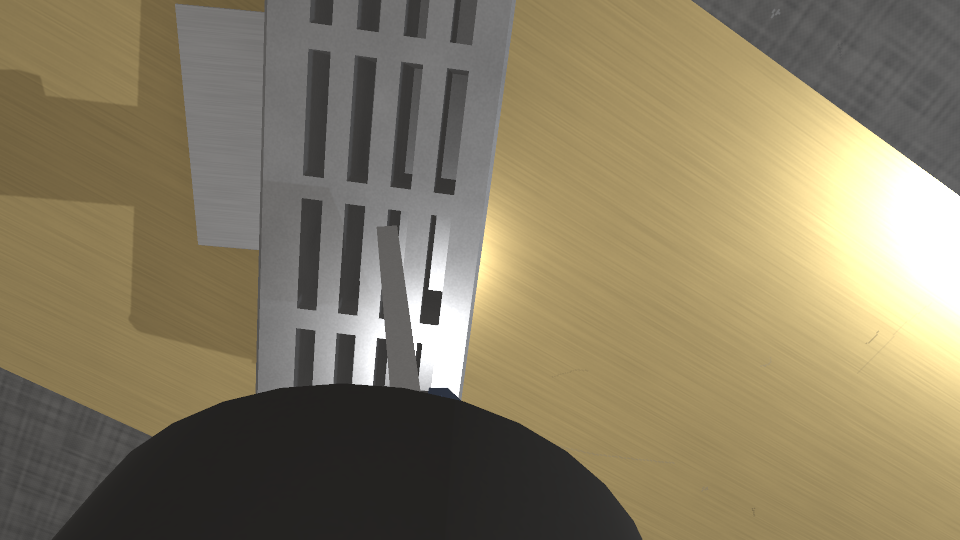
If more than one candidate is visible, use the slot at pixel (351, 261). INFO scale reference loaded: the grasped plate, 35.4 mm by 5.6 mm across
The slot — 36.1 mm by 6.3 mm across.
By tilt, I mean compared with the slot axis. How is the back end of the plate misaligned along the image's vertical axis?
Tilted down
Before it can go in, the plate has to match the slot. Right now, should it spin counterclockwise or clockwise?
clockwise
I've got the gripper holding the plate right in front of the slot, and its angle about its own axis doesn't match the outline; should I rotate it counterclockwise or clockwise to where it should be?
Rotate it 8° clockwise.
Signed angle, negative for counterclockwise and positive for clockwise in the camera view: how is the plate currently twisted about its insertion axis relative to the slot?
-8°
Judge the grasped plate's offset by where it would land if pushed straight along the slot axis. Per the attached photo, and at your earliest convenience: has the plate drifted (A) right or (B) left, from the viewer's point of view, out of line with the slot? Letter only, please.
A
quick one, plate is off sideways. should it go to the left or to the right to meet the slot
to the left
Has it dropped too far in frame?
Yes
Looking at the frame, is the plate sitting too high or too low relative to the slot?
Too low
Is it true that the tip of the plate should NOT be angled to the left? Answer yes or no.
yes
